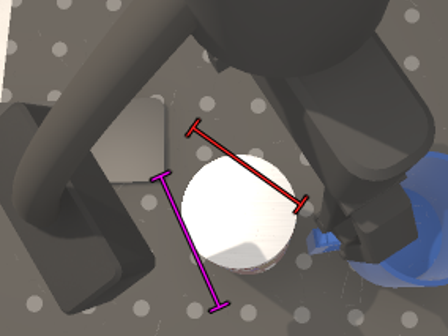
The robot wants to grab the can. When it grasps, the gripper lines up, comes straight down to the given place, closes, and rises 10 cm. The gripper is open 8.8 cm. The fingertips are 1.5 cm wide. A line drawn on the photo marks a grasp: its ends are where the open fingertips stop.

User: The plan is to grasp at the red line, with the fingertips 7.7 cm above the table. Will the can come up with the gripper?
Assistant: No
